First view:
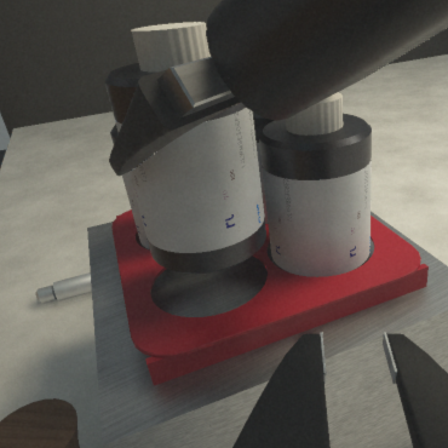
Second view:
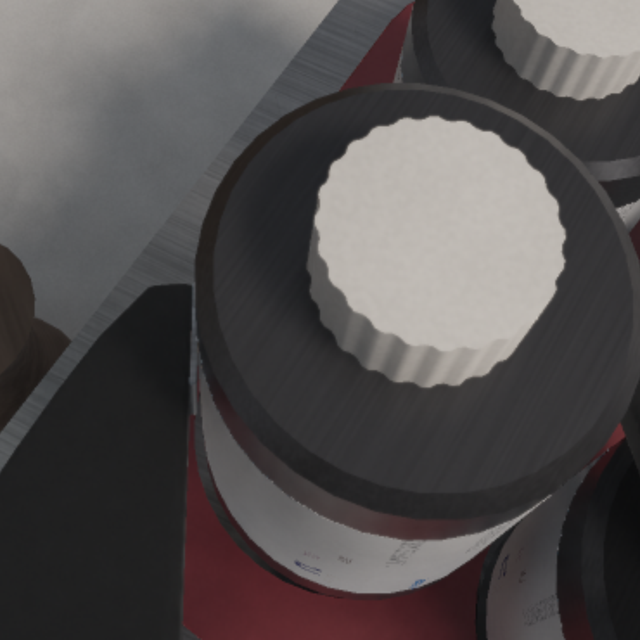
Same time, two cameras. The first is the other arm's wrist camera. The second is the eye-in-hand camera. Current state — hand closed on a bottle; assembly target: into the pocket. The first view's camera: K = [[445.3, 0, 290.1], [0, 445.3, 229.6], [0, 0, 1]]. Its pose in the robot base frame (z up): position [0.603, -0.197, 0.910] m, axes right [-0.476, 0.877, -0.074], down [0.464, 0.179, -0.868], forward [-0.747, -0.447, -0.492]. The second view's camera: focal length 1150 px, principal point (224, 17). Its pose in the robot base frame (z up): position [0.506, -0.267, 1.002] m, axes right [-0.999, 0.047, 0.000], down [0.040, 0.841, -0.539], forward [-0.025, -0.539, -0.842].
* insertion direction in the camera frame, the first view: [0.07, 0.87, 0.49]
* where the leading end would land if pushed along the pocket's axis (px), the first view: (217, 281)
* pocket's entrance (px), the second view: (343, 431)

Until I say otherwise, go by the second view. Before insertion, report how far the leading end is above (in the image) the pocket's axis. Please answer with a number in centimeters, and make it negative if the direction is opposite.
-0.45

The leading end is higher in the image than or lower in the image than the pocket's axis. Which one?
lower
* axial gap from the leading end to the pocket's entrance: 1.92 cm
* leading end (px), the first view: (210, 243)
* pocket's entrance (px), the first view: (209, 278)
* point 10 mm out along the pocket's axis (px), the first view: (205, 259)
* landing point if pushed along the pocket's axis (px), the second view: (345, 459)
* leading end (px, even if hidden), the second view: (355, 432)
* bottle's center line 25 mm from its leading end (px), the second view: (373, 389)

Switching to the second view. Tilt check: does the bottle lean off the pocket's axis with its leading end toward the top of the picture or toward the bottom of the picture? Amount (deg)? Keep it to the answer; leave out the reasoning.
0°
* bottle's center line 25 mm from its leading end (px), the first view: (199, 188)
